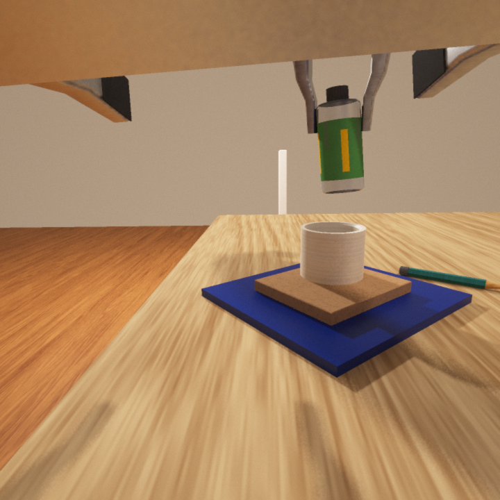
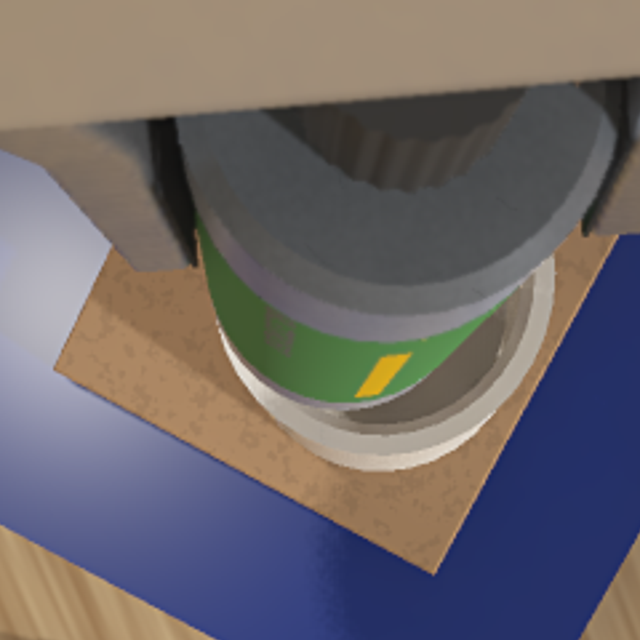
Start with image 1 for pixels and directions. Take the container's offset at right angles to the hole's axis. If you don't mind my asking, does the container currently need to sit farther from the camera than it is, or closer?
closer

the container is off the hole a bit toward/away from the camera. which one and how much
away, 4.9 mm

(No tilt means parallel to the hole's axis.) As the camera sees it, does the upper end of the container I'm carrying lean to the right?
No

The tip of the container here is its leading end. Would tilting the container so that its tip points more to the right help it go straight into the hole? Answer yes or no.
no

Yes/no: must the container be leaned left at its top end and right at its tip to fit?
no

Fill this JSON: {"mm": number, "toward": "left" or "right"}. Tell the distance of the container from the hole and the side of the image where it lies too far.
{"mm": 7.5, "toward": "right"}

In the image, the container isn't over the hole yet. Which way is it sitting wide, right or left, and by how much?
Right, 7.5 mm
